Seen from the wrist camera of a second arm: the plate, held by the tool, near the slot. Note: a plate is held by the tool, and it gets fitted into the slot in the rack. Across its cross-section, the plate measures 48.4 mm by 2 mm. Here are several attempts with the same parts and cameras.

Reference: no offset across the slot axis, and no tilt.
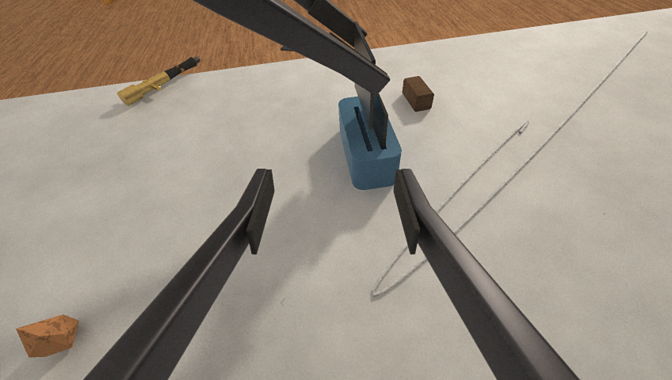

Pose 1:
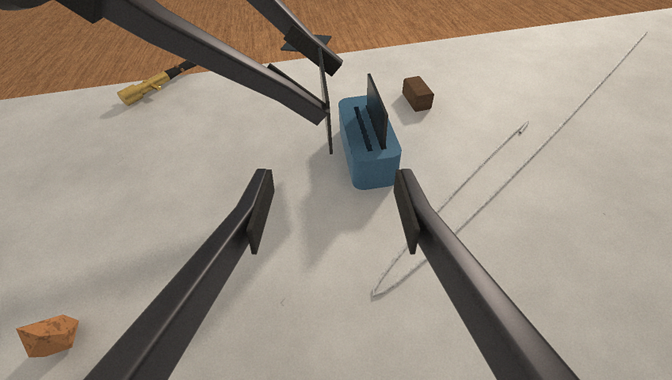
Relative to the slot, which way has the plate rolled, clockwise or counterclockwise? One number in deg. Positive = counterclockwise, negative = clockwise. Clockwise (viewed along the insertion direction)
-1.8
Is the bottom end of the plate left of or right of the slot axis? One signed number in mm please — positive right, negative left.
-24
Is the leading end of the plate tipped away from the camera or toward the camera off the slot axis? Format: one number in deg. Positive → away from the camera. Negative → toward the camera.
7.1
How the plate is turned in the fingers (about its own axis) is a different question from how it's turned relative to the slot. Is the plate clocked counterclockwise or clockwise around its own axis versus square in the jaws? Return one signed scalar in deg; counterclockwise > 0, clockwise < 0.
15.3
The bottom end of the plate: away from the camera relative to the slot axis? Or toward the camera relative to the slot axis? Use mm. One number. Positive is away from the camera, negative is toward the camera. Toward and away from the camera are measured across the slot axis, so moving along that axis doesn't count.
-4
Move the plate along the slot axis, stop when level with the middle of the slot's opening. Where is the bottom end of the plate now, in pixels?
[327, 132]

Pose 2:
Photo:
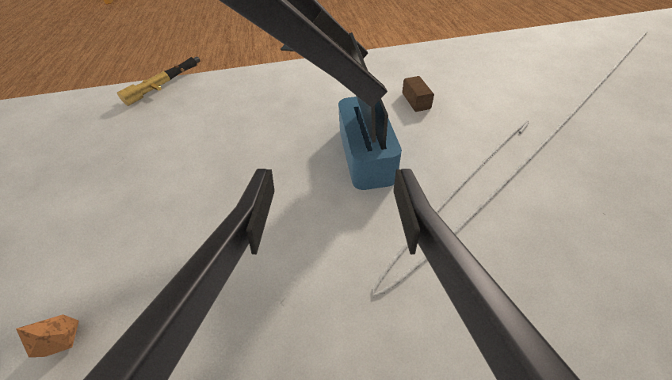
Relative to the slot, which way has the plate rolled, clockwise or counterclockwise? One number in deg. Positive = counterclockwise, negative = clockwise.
2.4
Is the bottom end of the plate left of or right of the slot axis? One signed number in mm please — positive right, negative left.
1
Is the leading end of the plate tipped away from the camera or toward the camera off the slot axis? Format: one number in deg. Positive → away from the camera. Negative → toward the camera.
9.3
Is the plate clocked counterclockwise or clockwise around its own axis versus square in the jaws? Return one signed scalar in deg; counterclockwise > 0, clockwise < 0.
4.2
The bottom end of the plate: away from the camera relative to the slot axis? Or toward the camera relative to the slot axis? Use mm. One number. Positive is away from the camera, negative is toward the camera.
-4
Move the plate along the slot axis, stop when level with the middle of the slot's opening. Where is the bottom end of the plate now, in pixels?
[364, 130]

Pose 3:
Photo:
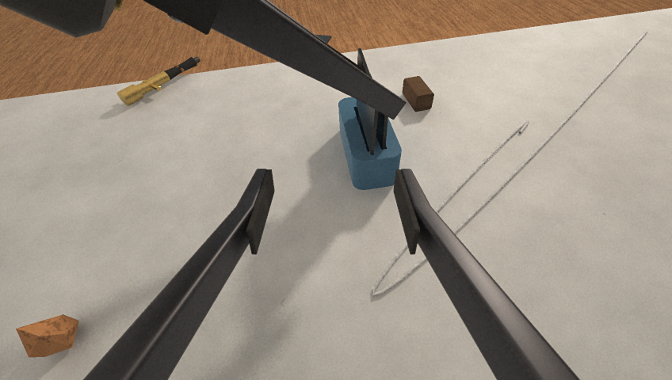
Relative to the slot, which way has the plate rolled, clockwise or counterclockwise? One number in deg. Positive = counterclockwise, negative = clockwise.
0.1
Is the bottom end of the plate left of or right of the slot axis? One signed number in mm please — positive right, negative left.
1
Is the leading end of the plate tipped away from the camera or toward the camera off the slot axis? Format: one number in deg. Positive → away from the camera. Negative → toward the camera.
6.3
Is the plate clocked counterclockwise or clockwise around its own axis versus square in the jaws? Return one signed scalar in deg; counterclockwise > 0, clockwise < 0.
-14.8
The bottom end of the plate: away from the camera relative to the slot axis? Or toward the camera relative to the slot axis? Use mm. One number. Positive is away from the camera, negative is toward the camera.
-6
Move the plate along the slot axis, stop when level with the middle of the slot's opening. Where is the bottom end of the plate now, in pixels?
[364, 132]

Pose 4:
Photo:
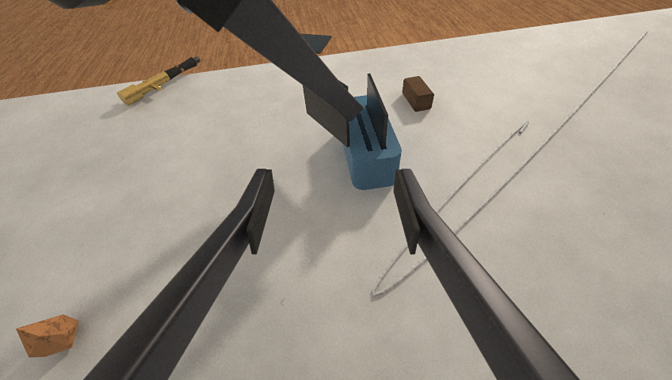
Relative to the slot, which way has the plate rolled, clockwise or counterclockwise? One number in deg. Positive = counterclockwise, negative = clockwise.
27.9
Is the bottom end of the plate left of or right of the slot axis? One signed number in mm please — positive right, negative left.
-25
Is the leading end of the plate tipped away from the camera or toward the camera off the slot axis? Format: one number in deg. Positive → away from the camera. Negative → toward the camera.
0.0
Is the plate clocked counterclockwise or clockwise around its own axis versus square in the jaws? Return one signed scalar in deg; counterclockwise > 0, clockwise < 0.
4.1
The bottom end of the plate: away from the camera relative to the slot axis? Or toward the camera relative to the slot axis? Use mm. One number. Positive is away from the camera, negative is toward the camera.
-2
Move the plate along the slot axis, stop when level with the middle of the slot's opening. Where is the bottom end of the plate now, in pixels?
[327, 131]

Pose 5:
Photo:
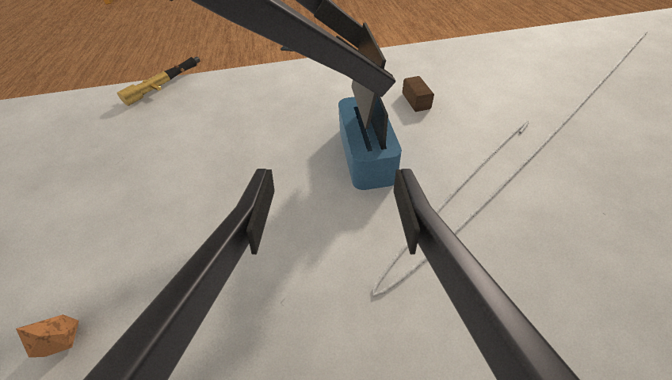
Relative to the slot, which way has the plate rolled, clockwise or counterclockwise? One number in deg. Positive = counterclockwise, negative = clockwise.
-0.1
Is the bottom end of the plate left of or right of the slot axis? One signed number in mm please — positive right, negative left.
-2
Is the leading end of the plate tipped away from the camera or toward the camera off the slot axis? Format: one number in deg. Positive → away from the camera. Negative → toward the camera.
-2.3
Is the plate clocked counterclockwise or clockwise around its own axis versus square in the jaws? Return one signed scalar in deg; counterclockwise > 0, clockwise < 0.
0.0
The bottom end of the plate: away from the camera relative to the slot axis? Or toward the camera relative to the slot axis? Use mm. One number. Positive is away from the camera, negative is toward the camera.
1
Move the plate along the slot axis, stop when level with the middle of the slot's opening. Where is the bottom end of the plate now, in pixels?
[359, 126]

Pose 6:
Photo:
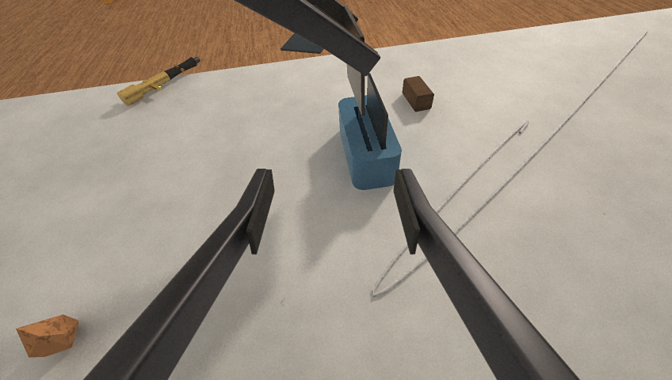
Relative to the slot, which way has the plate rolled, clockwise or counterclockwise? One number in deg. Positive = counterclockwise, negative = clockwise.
0.0
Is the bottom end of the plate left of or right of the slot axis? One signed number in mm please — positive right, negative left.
-5
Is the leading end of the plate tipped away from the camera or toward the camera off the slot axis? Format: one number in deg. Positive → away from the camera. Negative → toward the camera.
-2.8
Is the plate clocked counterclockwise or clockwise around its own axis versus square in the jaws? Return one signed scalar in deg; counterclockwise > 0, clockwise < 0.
0.0
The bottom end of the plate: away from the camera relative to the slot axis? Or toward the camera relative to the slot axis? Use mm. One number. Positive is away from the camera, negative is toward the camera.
-3
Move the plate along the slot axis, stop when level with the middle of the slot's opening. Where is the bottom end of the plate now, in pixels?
[355, 130]

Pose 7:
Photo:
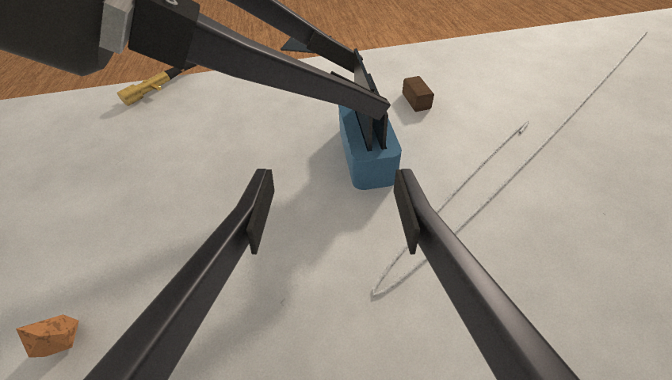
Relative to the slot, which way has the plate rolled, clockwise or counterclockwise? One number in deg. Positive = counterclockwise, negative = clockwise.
0.0
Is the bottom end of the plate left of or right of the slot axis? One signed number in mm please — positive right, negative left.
0
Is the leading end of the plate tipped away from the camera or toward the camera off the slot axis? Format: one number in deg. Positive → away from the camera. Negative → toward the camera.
0.0
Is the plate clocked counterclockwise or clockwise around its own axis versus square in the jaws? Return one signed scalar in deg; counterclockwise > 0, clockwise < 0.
-4.0
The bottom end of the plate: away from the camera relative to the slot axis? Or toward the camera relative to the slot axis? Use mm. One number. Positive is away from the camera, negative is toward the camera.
0
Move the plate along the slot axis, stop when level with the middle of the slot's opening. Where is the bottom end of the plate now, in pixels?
[362, 127]
